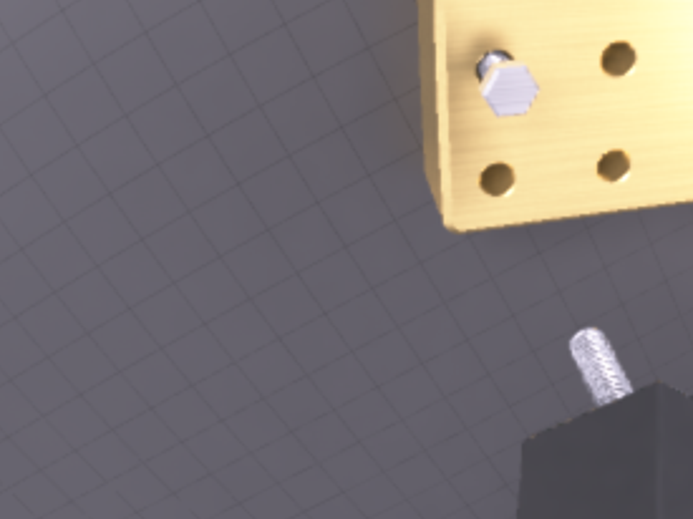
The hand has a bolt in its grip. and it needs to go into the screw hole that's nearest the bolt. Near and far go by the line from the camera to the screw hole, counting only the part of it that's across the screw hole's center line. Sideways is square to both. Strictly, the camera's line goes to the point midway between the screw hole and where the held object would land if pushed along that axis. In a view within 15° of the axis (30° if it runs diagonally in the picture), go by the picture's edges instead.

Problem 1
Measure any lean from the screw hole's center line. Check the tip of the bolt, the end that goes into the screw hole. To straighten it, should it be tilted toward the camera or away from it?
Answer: Toward the camera
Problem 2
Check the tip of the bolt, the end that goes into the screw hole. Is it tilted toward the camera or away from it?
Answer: Away from it
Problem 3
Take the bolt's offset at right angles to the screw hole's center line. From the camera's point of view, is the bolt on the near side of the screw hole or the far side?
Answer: The far side.
